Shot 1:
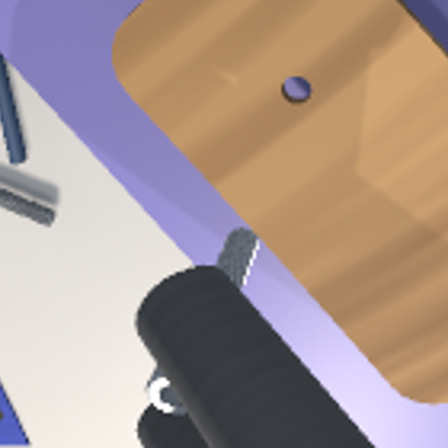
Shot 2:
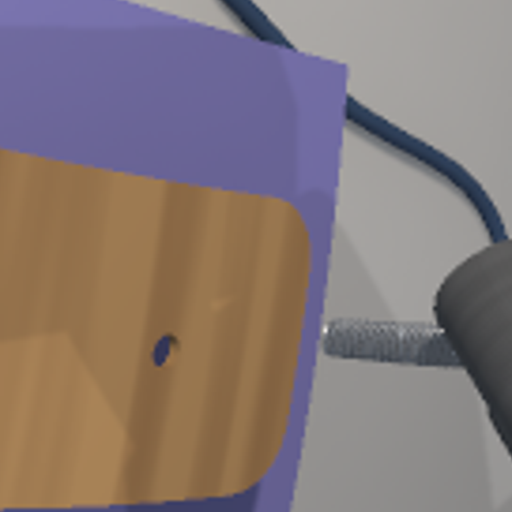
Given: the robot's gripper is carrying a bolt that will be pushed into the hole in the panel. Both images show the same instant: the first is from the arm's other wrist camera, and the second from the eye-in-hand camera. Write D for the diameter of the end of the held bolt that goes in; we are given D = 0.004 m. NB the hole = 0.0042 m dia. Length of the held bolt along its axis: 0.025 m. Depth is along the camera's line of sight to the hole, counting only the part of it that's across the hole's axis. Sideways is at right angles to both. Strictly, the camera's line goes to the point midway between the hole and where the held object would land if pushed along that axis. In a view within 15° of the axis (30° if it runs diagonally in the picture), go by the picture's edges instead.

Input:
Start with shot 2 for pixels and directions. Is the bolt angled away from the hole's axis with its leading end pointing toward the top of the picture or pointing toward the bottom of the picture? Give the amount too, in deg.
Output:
1 degree up
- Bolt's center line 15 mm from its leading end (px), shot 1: (205, 328)
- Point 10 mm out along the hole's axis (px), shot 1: (279, 129)
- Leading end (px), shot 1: (242, 240)
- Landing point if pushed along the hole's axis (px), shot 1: (293, 126)
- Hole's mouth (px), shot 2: (166, 351)
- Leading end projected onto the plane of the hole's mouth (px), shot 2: (147, 317)
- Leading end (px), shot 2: (333, 337)
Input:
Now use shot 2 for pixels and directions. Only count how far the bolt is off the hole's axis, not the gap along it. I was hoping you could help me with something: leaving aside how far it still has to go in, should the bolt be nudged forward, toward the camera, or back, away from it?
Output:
back
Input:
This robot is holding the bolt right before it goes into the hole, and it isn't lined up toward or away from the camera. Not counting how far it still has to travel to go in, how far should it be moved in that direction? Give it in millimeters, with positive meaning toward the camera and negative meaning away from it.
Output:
-4.2 mm
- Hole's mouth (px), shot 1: (296, 90)
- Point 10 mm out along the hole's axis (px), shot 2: (233, 361)
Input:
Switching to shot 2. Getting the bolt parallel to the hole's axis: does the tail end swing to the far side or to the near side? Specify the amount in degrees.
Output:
3 degrees to the far side
